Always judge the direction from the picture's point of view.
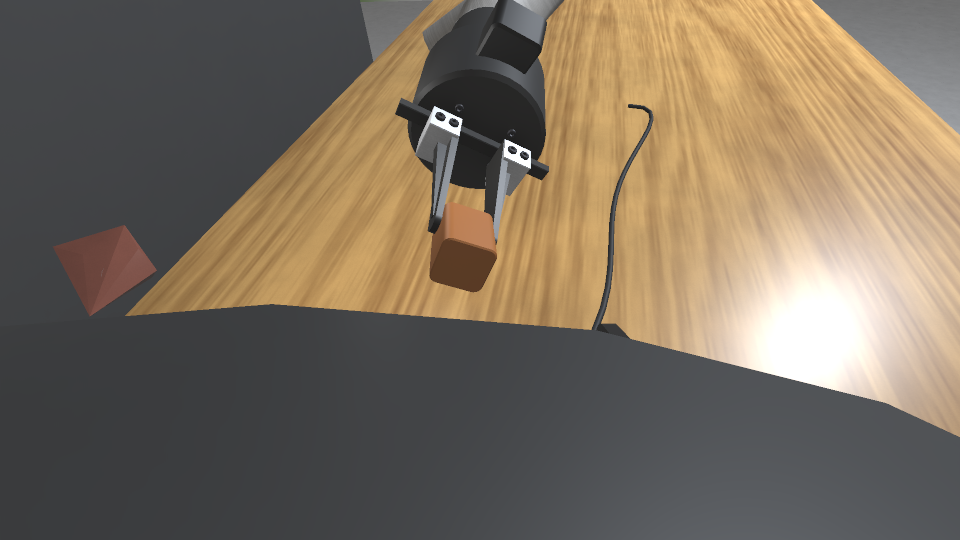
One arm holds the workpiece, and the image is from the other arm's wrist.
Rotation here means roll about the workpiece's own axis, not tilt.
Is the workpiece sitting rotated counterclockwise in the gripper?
Yes
